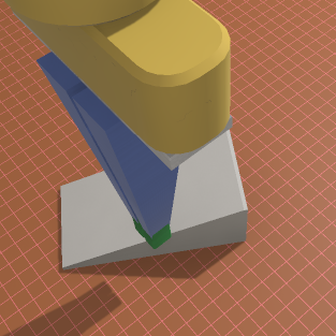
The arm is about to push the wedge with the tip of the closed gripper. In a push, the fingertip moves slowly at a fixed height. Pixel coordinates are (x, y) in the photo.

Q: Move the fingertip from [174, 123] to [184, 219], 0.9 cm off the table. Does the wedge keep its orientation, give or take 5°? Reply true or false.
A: false
